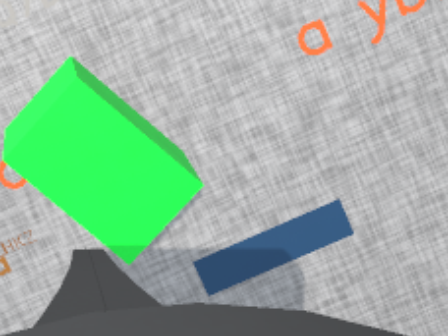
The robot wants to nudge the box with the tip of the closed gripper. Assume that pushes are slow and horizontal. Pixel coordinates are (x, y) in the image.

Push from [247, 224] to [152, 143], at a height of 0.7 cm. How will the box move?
It slides, and turns counterclockwise by about 20° (seen from above).
